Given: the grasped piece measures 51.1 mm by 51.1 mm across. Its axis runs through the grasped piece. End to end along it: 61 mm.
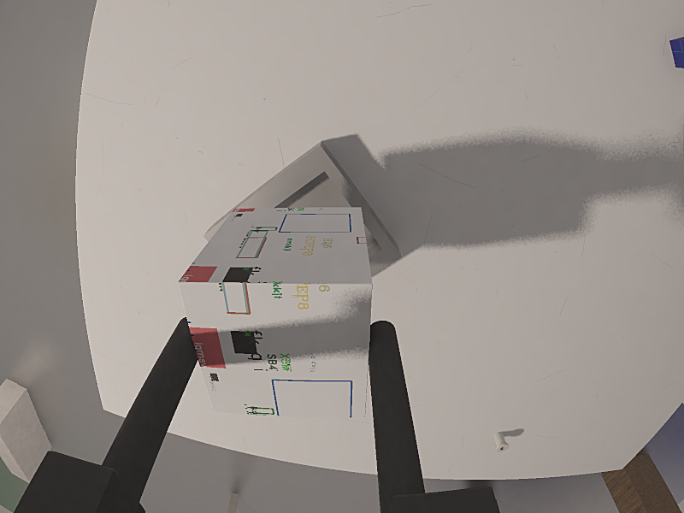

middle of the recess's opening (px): (314, 238)
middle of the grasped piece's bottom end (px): (299, 264)
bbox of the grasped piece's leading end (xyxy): [234, 207, 361, 314]
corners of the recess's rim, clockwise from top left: (246, 228), (324, 171), (382, 249), (305, 297)
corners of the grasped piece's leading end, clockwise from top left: (234, 208), (361, 207), (358, 314), (248, 313)
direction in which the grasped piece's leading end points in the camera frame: [0.00, -0.43, 0.90]
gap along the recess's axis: 39.6 mm
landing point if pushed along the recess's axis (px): (307, 230)
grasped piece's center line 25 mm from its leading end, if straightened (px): (292, 295)

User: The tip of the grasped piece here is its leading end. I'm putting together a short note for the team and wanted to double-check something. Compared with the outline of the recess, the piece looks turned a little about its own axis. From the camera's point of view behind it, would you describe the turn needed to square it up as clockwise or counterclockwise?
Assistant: Counterclockwise

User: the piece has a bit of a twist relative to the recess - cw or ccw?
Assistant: cw

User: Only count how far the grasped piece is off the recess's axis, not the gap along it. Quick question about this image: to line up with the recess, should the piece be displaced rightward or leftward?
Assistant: It should be displaced rightward.

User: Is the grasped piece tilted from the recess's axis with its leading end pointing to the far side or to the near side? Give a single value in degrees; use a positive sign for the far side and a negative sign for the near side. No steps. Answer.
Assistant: 0

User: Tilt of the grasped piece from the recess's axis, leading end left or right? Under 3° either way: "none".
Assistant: none

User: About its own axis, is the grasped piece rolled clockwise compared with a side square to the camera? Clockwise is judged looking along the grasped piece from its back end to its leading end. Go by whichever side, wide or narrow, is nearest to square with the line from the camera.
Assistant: no

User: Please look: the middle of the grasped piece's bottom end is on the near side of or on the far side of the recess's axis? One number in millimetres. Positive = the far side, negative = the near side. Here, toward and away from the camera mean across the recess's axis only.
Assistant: -3.9

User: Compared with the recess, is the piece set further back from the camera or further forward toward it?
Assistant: Further forward
